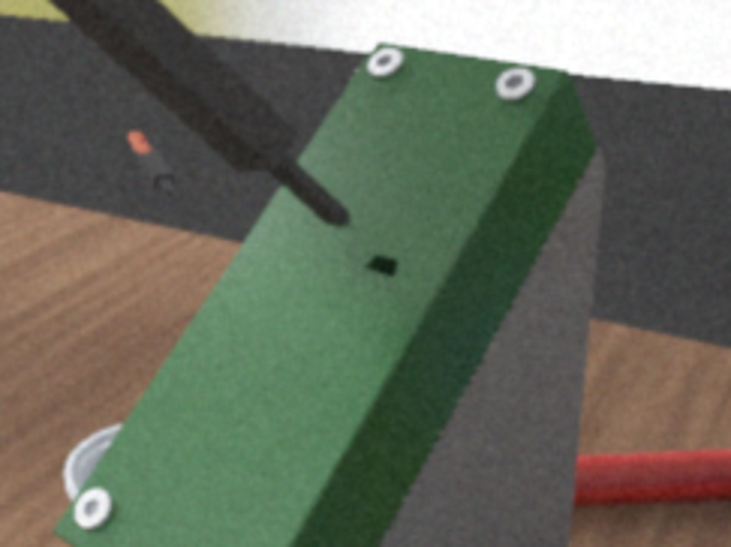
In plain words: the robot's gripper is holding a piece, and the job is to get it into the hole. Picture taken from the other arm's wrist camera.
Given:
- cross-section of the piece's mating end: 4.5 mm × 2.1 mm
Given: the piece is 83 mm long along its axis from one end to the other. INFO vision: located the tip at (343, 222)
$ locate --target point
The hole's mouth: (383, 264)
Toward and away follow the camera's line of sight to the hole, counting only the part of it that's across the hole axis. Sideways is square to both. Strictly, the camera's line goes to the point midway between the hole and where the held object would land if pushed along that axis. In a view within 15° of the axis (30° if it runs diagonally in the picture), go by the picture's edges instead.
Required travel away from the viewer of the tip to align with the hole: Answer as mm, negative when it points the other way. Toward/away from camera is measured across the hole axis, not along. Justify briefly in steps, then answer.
Tip at (343, 222), hole at (383, 264)
Gap along the axis ≈ 12.4 mm
Pushed straight in, it lands at (377, 272)
Its miss has a component of 3.3 px toward the viewer
Scale that way ≈ 5.57 px/mm
Offset = 3.3 / 5.57 = 0.6 mm
=> 0.6
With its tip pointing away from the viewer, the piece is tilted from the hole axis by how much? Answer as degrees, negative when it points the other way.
-18
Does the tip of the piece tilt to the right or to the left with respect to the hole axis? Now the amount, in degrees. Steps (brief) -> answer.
Tip at (343, 222)
30 mm back along its center line: (182, 73)
If it were straight, that would be at (242, 71)
The difference has a component of 53.2 px to the left
At about 8.56 px/mm, that's 53.2 / 8.56 = 6.2 mm
Its back end leans asin(6.2 / 30) = 12° that way, so its tip points to the right
=> 12° right
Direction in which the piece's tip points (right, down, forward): [0.69, 0.61, 0.38]
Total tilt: 22°
